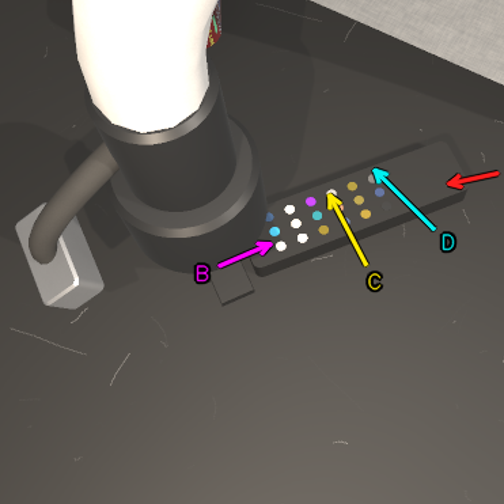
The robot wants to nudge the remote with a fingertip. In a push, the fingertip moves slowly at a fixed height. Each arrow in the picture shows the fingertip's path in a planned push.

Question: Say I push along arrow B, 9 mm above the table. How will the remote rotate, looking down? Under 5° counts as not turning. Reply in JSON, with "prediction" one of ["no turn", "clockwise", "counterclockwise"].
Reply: {"prediction": "no turn"}
